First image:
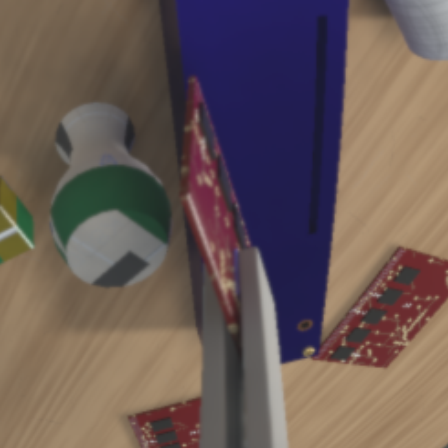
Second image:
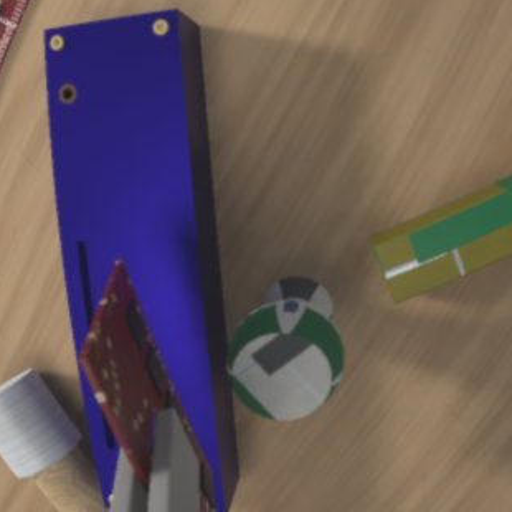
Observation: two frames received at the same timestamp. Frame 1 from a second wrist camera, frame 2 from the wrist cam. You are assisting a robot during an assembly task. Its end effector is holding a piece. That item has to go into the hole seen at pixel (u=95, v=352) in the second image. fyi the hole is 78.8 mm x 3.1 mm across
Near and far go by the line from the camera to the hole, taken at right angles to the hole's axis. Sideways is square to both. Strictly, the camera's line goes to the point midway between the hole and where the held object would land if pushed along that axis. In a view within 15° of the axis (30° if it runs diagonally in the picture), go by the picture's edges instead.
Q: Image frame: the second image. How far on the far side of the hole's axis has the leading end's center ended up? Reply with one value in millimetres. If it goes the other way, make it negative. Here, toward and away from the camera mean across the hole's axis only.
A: -24
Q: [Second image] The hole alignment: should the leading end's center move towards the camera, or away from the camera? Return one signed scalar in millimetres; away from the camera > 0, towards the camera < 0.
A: 24
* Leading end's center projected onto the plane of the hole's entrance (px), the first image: (214, 161)
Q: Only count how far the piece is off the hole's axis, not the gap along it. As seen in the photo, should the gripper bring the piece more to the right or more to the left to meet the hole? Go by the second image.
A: It should bring it more to the left.
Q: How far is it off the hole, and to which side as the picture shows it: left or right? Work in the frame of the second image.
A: 22 mm to the right
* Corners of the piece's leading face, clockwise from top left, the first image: (191, 82), (197, 80), (268, 305), (263, 306)
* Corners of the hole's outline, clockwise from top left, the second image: (76, 242), (85, 242), (115, 448), (107, 447)
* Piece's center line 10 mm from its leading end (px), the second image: (166, 395)
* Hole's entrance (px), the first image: (318, 136)
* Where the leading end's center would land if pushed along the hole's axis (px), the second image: (187, 349)
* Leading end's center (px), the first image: (235, 206)
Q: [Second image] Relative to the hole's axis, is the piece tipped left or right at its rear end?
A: Right
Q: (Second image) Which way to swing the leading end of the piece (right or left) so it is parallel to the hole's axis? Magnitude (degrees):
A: 14° right
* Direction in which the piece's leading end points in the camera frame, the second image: [-0.05, -0.07, 1.00]
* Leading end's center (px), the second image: (167, 377)
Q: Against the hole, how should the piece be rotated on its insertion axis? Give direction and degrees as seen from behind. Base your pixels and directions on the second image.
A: Clockwise 12°
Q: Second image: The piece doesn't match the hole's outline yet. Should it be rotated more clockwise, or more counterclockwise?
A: It should be rotated more clockwise.
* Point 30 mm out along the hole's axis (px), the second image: (55, 387)
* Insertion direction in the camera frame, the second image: [0.20, 0.02, 0.98]
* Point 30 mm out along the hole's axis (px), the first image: (359, 194)
